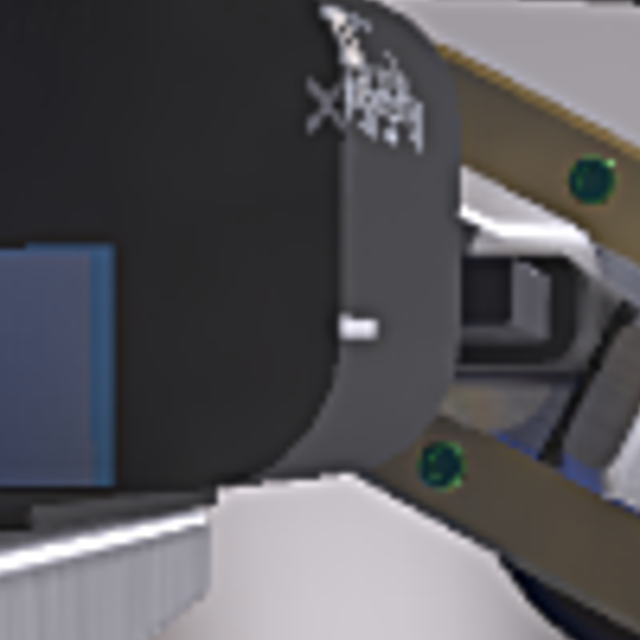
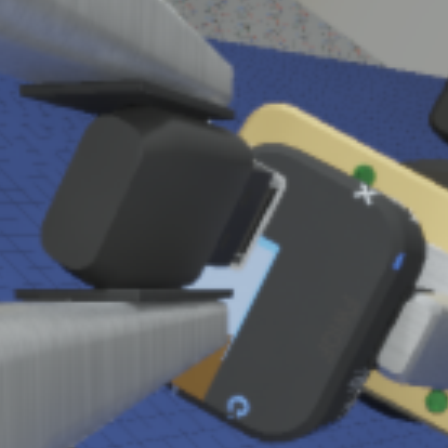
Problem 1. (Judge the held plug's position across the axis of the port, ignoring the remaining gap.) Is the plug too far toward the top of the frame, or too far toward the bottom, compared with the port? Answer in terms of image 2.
Too far toward the bottom
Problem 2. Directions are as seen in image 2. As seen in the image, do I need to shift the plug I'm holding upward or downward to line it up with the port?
upward
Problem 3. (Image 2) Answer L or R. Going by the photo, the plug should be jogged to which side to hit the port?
L
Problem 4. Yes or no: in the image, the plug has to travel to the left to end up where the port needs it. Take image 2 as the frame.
Yes
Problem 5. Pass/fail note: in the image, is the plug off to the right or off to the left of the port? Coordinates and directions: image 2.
Off to the right
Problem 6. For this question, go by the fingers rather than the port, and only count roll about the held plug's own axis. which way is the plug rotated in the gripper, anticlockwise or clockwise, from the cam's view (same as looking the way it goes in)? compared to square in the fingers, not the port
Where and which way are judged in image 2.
clockwise
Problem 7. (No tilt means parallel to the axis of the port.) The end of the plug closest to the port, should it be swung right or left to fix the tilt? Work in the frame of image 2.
It should be swung left.
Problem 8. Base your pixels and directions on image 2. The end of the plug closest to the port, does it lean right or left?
It leans right.
